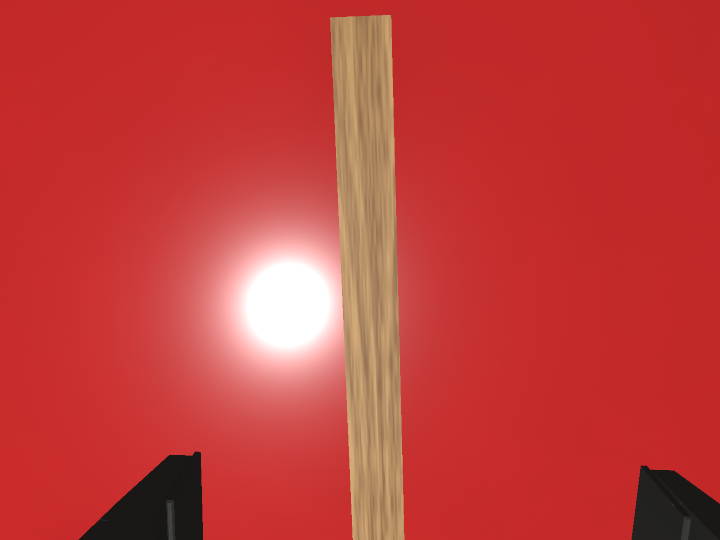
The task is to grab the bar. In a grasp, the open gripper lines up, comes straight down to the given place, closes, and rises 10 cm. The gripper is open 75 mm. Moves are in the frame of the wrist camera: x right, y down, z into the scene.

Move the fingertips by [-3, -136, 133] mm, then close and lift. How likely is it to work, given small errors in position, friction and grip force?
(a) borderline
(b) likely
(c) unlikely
b
